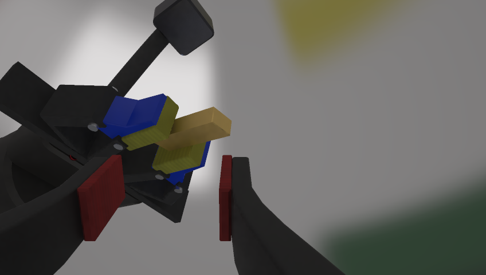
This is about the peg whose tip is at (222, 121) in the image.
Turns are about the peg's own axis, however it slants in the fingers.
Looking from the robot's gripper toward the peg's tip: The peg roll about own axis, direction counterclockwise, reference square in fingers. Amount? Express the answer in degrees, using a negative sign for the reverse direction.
-10

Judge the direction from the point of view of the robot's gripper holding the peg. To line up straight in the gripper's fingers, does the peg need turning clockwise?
no
